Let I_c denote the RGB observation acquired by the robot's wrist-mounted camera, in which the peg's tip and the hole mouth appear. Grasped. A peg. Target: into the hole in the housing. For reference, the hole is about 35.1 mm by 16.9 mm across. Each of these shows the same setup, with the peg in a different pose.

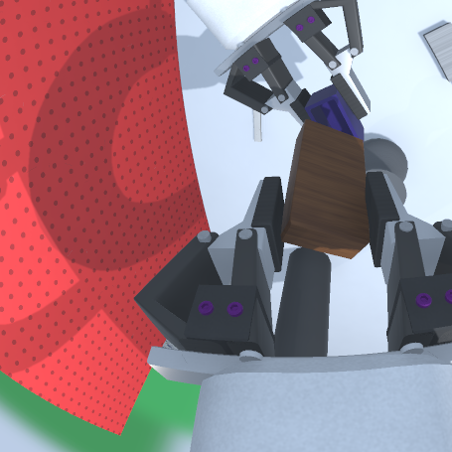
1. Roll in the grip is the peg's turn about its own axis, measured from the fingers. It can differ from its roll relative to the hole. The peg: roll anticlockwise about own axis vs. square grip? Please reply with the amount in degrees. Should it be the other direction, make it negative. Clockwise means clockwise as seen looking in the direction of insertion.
-25
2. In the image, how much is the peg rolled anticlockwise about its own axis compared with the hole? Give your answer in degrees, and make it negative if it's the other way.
38
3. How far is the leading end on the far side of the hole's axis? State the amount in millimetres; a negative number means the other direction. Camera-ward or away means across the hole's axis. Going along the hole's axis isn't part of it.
-2.0
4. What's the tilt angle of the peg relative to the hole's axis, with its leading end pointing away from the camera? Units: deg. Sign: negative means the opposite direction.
-9
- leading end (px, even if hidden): [329, 138]

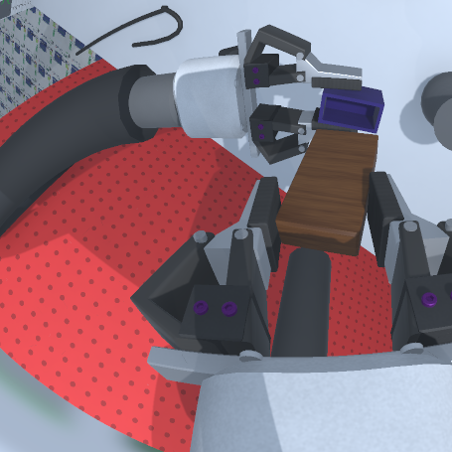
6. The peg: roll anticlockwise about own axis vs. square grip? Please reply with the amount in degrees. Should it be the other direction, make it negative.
2
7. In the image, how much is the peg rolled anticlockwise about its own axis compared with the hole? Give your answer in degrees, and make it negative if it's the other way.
11
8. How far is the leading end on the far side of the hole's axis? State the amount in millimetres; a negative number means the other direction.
4.9
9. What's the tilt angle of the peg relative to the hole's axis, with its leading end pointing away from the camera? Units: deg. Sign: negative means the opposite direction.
-7
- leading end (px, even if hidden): [347, 142]

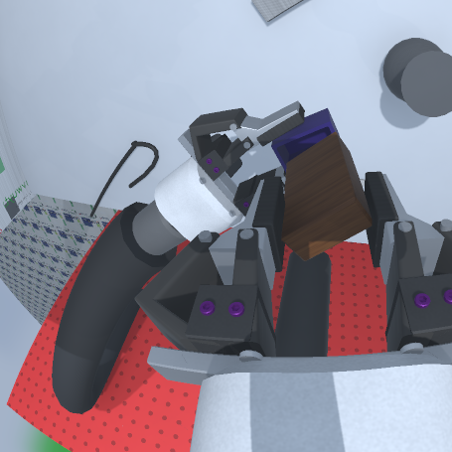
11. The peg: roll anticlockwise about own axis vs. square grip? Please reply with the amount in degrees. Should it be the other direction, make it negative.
31
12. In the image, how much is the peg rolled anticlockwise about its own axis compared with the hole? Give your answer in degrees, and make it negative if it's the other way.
11
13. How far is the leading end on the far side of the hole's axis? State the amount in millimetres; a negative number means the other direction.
0.4
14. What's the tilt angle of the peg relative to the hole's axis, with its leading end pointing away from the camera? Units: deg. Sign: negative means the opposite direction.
0
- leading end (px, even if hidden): [318, 156]

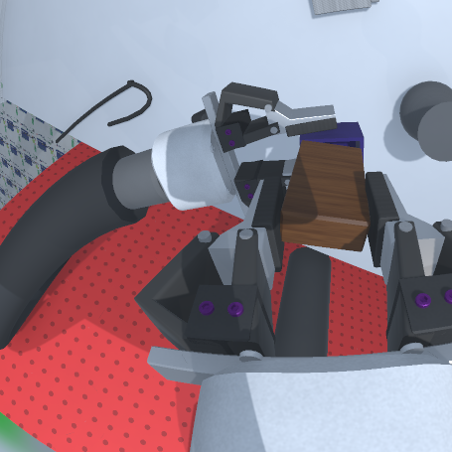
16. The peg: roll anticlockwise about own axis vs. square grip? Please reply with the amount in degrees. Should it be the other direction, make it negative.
-10
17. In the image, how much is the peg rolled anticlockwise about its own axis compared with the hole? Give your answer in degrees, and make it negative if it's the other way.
-10
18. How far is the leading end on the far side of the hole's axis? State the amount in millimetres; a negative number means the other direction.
-4.8
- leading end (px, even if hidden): [329, 155]

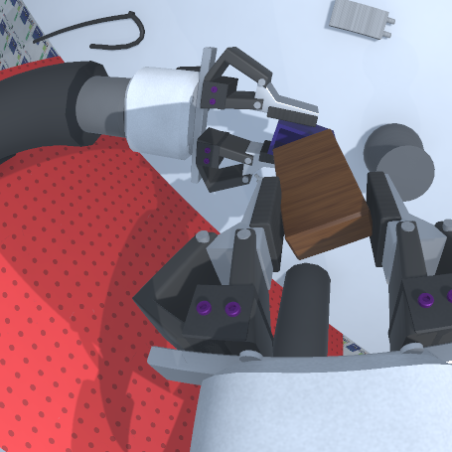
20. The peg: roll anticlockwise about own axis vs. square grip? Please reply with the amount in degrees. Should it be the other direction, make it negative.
13
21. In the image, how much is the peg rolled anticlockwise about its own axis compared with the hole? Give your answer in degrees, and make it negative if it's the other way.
39
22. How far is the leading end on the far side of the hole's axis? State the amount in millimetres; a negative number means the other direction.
-6.1
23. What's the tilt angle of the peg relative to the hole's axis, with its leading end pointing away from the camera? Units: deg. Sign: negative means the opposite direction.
-10
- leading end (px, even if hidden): [305, 149]

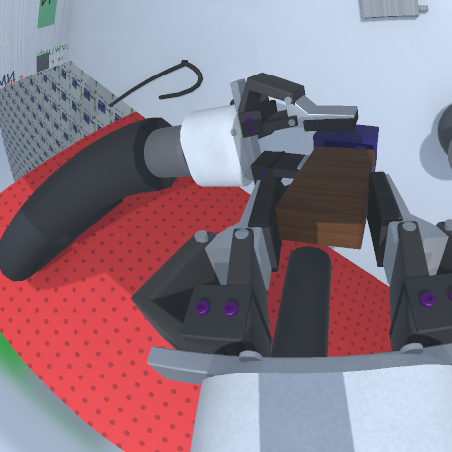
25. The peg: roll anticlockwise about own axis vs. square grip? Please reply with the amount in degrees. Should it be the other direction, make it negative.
-1
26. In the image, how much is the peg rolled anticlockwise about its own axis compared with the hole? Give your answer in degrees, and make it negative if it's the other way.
3
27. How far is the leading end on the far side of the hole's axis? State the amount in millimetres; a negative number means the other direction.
-2.1
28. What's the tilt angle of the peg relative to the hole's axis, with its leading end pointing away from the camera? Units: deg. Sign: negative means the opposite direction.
1
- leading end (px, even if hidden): [344, 160]

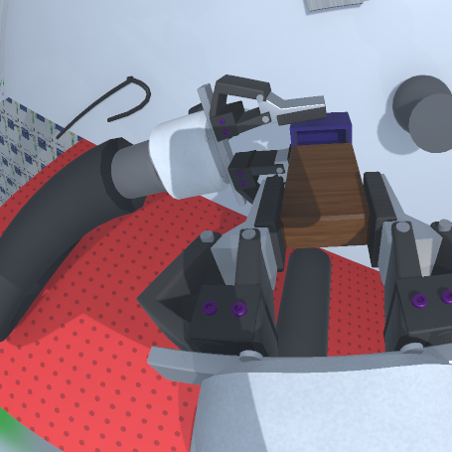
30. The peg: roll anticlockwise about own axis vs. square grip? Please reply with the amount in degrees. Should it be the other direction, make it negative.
0
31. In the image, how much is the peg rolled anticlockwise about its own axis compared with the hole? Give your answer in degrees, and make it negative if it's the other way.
0
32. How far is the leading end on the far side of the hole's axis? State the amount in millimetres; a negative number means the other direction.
0.0
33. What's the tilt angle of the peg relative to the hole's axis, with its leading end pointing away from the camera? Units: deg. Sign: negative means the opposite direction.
0
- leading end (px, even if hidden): [322, 156]

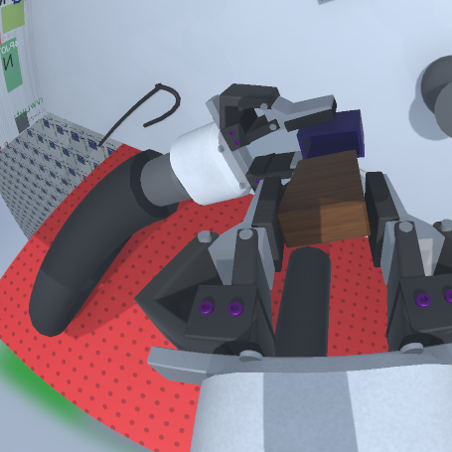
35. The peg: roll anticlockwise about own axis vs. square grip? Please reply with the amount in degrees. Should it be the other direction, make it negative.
10
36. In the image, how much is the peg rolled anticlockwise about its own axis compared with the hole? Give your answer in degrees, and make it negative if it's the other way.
2
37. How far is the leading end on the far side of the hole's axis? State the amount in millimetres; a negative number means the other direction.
5.9
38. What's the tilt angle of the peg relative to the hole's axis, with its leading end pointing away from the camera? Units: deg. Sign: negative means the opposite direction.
14
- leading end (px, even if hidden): [329, 167]
